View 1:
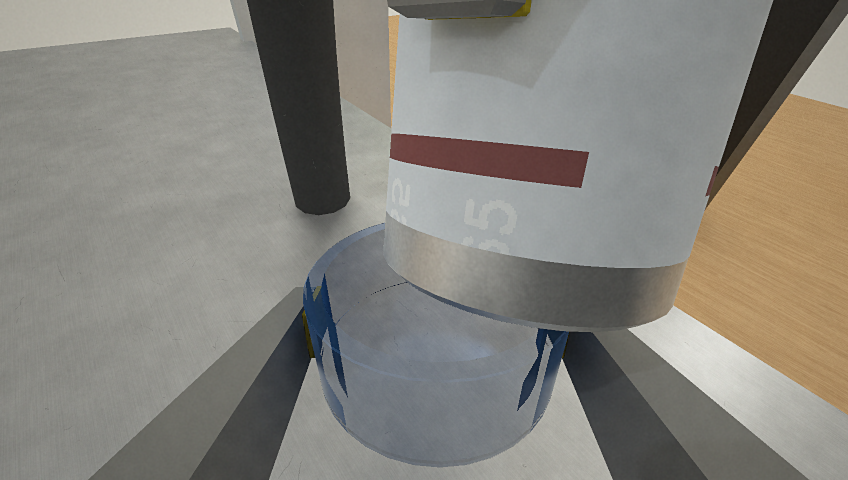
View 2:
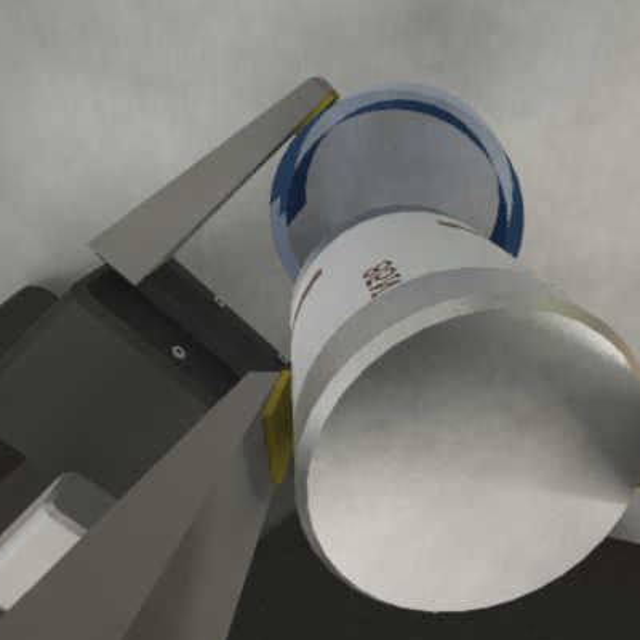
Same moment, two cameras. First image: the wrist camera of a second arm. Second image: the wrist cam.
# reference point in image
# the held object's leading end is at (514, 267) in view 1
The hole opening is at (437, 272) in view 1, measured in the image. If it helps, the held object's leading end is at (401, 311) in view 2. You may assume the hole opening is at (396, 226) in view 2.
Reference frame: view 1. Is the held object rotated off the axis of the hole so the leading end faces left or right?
Left
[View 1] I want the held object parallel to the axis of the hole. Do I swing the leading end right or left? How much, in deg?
3° right
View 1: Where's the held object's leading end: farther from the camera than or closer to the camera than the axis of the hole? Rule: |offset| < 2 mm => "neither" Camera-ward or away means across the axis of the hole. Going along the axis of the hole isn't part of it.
Closer
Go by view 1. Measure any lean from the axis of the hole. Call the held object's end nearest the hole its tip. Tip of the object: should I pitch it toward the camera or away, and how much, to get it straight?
Away, 15°
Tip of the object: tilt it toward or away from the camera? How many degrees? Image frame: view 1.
Away, 15°
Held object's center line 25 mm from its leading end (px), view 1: (533, 164)
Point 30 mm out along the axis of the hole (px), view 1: (439, 176)
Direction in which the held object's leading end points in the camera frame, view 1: [-0.10, 0.95, 0.28]
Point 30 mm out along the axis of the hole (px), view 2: (388, 261)
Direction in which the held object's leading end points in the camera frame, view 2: [-0.22, -0.35, 0.91]
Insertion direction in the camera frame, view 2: [0.02, -0.44, 0.90]
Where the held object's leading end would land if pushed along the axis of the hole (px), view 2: (403, 296)
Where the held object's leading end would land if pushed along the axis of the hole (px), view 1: (509, 303)
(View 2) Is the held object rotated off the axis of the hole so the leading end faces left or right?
Left
